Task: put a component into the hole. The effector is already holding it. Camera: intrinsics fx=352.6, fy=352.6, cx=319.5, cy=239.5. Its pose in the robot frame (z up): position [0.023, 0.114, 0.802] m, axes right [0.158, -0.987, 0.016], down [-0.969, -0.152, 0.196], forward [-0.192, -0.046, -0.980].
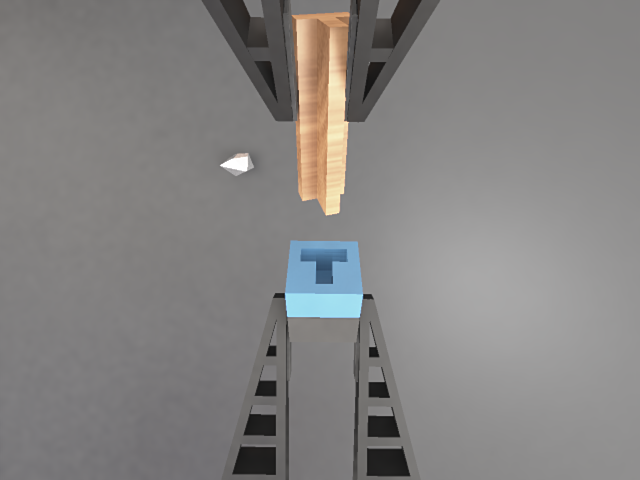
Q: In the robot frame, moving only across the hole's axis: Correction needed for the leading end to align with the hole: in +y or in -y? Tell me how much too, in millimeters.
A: -y, 0.7 mm
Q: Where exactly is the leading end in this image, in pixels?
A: [325, 200]
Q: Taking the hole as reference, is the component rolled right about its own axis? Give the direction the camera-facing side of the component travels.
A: yes
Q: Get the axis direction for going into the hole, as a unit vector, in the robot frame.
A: [-0.84, -0.14, -0.52]
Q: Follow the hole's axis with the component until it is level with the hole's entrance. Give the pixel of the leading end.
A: [324, 231]
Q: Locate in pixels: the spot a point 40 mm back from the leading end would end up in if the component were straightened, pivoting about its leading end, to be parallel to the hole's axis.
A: [328, 60]
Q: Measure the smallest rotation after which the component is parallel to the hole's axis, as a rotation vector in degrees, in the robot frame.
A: [0, 0, 0]
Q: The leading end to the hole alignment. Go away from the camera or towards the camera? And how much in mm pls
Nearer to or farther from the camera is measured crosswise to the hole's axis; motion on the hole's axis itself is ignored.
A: towards, 15.6 mm
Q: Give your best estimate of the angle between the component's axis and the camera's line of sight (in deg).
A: 54 degrees
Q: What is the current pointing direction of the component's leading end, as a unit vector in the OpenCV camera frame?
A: [-0.01, 0.73, 0.68]
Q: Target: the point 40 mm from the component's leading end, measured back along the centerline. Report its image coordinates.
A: [328, 60]
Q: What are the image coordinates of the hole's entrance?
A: [324, 265]
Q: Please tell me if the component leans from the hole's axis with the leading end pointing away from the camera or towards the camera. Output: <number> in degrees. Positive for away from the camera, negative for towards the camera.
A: 0
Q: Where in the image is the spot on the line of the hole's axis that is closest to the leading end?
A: [324, 234]
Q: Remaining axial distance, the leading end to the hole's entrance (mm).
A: 12.3 mm
